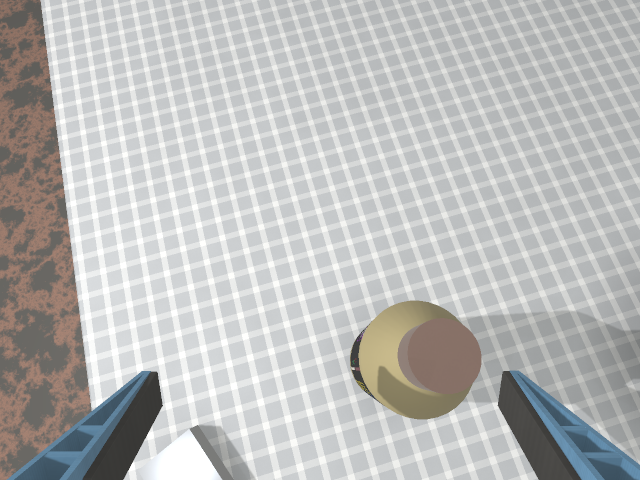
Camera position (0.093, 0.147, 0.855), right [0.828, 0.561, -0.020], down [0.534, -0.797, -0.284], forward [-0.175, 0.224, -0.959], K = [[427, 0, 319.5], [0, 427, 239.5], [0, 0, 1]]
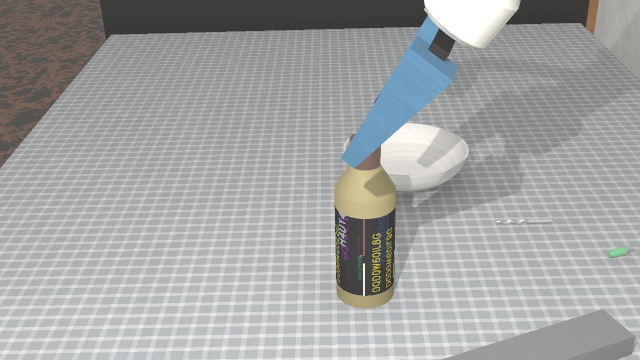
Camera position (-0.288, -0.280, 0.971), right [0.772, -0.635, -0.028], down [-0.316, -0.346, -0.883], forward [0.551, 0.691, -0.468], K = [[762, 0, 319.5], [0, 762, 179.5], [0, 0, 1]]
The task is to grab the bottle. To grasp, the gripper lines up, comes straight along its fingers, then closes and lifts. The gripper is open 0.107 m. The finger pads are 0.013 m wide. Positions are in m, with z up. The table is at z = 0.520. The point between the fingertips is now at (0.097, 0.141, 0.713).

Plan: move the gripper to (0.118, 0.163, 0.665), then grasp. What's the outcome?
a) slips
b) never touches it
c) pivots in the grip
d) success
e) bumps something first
d

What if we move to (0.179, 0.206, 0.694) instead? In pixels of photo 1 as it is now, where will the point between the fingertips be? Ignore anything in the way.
(620, 365)

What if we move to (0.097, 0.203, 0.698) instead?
(419, 244)

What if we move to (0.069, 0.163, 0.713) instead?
(298, 283)

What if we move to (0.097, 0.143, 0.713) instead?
(331, 384)

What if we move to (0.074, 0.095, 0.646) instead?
(229, 440)

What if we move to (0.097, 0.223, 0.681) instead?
(434, 218)

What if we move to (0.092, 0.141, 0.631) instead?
(320, 374)

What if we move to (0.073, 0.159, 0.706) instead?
(300, 302)
